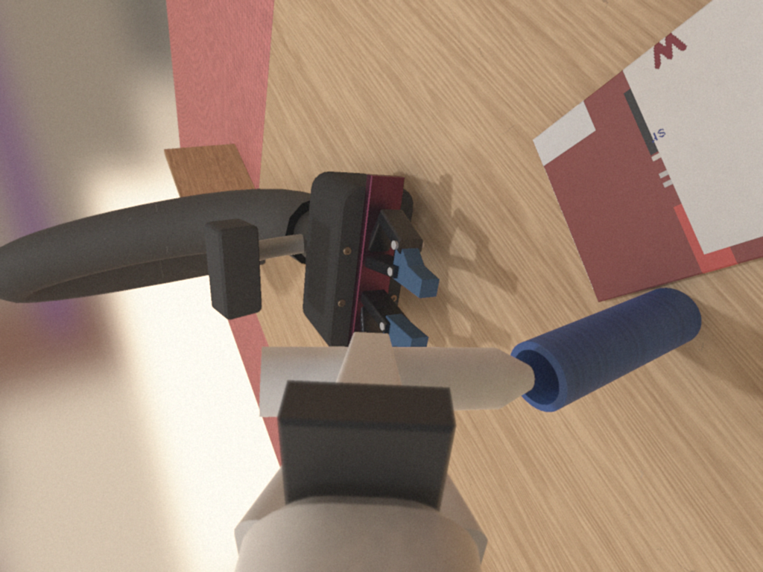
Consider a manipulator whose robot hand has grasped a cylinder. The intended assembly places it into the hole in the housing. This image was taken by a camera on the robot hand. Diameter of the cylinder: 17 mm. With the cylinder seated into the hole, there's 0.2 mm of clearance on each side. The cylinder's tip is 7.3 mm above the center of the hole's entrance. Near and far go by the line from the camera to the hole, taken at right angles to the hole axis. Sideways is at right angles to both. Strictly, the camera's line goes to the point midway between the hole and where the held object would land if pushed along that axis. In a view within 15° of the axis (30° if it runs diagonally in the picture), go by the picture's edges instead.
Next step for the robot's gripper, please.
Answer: Tilt the cylinder's back end 20° toward the bottom of the picture and 6° nearer to the camera, pivoting on its tip. Shift the cylinder 1 mm toward the bottom of the picture and 5 mm further from the camera. Then push it straight in.
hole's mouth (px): (535, 377)
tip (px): (527, 377)
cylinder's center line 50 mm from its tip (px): (356, 379)
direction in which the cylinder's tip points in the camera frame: [0.97, 0.04, 0.25]
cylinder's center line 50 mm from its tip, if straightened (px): (377, 445)
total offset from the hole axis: 5 mm
